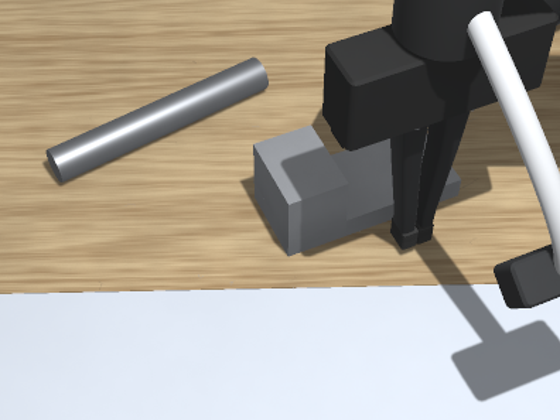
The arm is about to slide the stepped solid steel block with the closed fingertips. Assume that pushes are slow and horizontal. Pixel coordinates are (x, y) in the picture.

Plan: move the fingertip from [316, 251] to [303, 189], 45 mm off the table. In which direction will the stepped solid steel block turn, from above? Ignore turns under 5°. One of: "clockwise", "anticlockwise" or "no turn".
clockwise

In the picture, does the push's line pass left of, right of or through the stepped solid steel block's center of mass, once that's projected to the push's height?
Left of it

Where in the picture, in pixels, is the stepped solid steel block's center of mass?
[333, 186]

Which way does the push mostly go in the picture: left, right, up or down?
up
